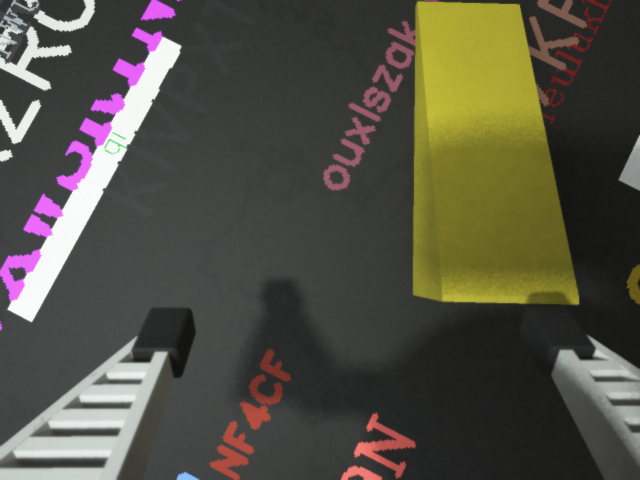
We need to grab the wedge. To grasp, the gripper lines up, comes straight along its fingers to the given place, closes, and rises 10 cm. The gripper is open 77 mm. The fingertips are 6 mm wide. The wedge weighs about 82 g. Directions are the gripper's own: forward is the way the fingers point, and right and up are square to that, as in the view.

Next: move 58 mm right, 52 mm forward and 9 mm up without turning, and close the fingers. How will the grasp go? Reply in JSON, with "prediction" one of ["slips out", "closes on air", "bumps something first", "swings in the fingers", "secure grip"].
{"prediction": "secure grip"}

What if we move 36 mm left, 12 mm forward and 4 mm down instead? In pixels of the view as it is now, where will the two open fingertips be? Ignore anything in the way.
(67, 301) and (364, 300)

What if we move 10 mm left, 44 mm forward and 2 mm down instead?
(192, 233) and (436, 232)
